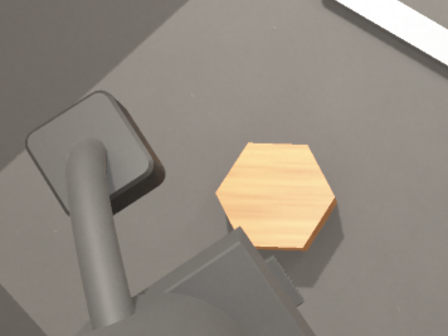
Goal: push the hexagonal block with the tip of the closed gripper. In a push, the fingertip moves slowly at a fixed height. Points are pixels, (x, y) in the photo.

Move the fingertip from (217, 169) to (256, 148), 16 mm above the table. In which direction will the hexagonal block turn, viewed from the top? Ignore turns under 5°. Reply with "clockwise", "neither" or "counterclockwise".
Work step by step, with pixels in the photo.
In the photo, it goes mostly right.
The center of mass is at (278, 197).
The push's line passes above the center of mass.
Pushing right, above the center of mass, turns it clockwise.
Answer: clockwise
